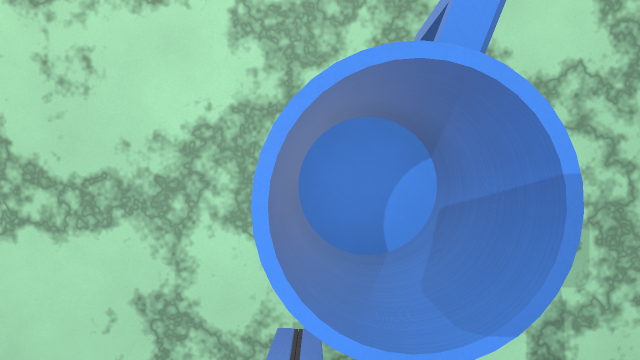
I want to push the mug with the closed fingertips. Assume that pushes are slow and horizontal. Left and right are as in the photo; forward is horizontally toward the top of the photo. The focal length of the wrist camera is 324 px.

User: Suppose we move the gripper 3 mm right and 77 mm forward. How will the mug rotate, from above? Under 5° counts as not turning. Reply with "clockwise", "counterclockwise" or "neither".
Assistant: clockwise
